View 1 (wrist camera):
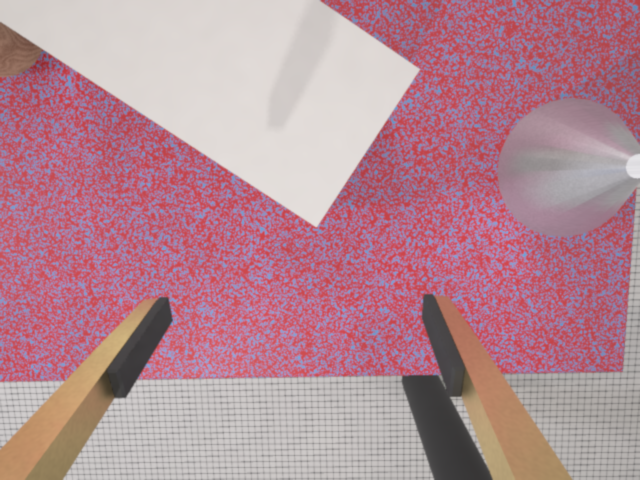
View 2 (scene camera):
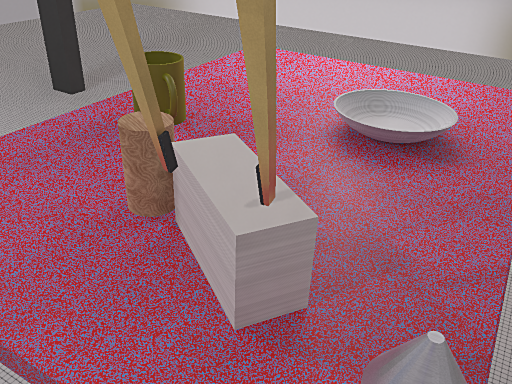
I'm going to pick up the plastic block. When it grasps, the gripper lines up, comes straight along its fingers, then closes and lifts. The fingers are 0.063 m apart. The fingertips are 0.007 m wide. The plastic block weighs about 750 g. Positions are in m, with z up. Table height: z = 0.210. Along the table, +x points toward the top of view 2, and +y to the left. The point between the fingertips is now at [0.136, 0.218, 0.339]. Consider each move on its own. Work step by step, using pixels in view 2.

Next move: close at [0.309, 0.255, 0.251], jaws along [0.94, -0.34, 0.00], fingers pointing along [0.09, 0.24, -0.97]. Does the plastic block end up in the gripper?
Open fingertips: [177, 190] and [206, 162]
Their height above the table: 0.041 m
Way in: a finger hits the plastic block at [190, 150].
Answer: No

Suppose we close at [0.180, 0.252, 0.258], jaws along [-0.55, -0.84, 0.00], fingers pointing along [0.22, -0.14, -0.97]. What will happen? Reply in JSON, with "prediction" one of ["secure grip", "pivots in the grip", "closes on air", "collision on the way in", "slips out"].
Open fingertips: [146, 235] and [210, 264]
Their height above the table: 0.048 m
Way in: clear.
Between the pads: nothing. They close 0.011 m to the side of it.
Answer: {"prediction": "closes on air"}

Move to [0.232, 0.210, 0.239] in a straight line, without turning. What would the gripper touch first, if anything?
Path of the gripper's tip: [217, 184] to [235, 232]
Height above the table: 0.129 m to 0.029 m
After 0.060 m, a finger hits the plastic block at [263, 227].
Answer: The plastic block

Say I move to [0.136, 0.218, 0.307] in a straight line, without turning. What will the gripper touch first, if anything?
Path of the gripper's tip: [217, 184] to [217, 230]
Height above the table: 0.129 m to 0.097 m
Nothing is in the way.
Answer: Nothing
